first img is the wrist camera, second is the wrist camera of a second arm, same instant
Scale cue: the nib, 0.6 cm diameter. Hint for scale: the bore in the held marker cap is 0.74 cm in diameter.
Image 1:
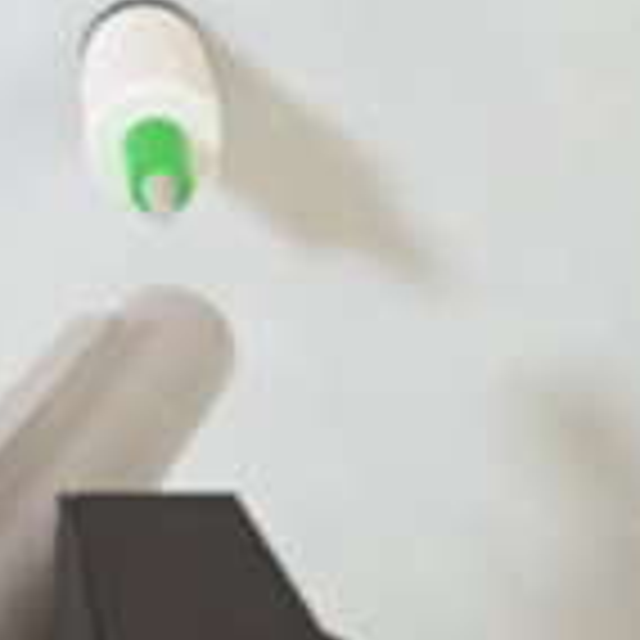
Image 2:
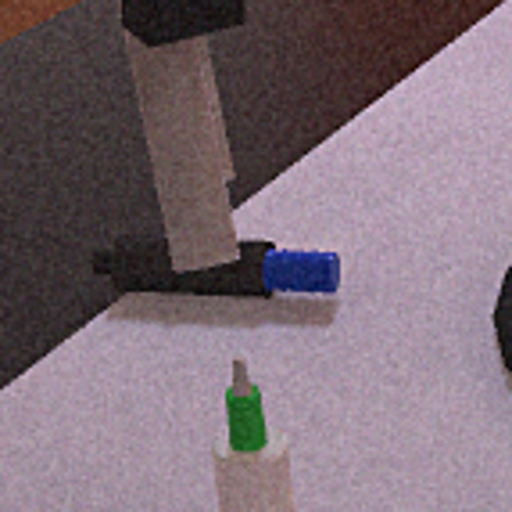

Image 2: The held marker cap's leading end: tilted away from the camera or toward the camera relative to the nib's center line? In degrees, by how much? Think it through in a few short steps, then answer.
If it were straight, the held marker cap would be seen about 64° from end-on
It's seen about 84° from end-on
Its rear end leans 84 - 64 = 20° away from the camera, so its leading end points toward the camera
Final answer: 20° toward
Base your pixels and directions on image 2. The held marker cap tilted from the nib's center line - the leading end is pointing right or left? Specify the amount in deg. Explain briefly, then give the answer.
Leading end at (207, 264)
30 mm back along its center line: (165, 61)
If it were straight, that would be at (182, 69)
The difference has a component of 16.9 px left
At about 7.07 px/mm, that's 16.9 / 7.07 = 2.4 mm
Its rear end leans asin(2.4 / 30) = 5° that way, so its leading end points right
Final answer: 5° right
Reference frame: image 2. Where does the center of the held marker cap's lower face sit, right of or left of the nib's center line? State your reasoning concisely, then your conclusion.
Leading end at (207, 264), nib at (238, 358)
Gap along the axis ≈ 16.9 mm
Pushed straight on, it lands at (220, 363)
Its miss has a component of 18.6 px left
Scale that way ≈ 6.54 px/mm
Offset = 18.6 / 6.54 = 2.8 mm
Final answer: left
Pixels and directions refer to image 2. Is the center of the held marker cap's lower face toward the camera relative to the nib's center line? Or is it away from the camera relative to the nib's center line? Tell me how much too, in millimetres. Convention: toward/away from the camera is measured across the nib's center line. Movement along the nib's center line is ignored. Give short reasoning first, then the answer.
Image 2: leading end at (207, 264), nib at (238, 358)
Image 1: leading end at (170, 346), nib at (165, 217)
Let g be the gap along the axis, d the offset away from image 2's camera, and s the offset to the right in image 2
s ≈ -2.8 mm
In image 2 it looks 14.2 mm out along the axis: 0.86 g + 0.5 d = 14.2
In image 1 it looks -0.9 mm across the axis (right is positive): -0.84 d + 0.55 s = -0.9
Solving: g = 17.0 mm, d = -0.8 mm
Final answer: 0.8 mm toward
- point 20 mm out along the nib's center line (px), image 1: (181, 331)
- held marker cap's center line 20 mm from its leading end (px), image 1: (80, 466)
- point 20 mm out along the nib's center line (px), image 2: (224, 240)
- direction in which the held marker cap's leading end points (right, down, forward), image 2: [0.20, 0.97, 0.10]
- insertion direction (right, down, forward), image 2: [0.10, 0.89, 0.43]
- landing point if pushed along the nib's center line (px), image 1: (158, 249)
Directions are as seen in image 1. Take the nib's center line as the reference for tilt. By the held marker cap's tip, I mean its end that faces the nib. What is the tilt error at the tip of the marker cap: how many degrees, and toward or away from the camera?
7° away from the camera
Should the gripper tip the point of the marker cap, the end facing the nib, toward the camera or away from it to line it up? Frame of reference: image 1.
Toward the camera
